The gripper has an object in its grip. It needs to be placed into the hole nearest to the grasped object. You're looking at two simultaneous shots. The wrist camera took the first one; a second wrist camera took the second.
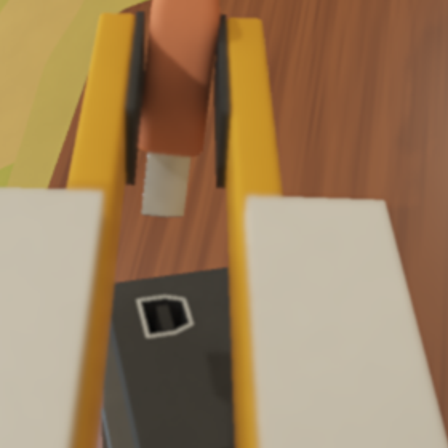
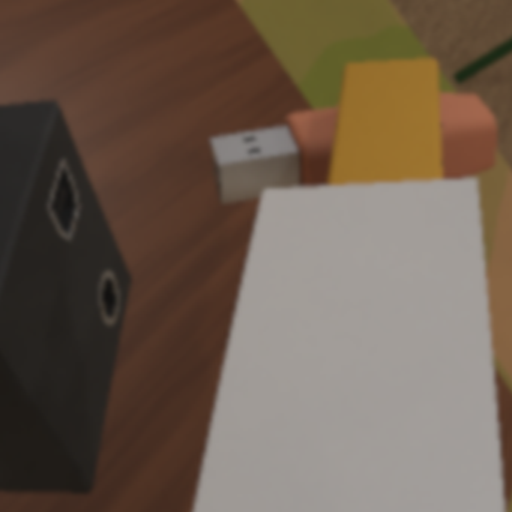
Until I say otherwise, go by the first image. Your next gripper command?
Swing the object's tail end 5° to the left and 19° toward the viewer, pivoting on its leading end. Twist it 14° anticlockwise, as seen from its tail end. Shift the object 0.10 cm to the right and 0.40 cm toward the viewer. Then push it straight in.
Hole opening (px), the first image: (165, 314)
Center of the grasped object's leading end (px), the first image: (162, 208)
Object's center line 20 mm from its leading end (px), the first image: (175, 99)
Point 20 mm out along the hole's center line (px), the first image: (167, 235)
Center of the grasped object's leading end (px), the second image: (215, 173)
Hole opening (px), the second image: (64, 203)
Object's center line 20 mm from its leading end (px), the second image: (347, 151)
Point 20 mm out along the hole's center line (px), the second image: (193, 195)
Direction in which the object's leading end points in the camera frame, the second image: [-0.95, 0.18, -0.27]
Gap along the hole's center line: 2.27 cm
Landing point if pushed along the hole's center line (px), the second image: (70, 183)
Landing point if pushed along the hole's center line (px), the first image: (160, 299)
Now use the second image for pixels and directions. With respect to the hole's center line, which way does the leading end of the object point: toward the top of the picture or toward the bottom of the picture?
Down
